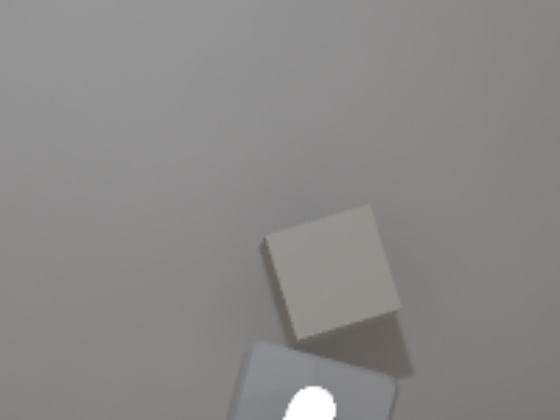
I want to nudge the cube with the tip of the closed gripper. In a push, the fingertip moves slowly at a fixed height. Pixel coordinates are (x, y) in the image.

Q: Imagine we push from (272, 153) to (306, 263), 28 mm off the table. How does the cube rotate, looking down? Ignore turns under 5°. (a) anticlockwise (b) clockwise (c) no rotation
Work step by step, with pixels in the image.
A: In the image, it goes mostly down.
The center of mass is at (329, 277).
The push's line passes left of the center of mass.
Pushing down, left of the center of mass, turns it counterclockwise.
Answer: a
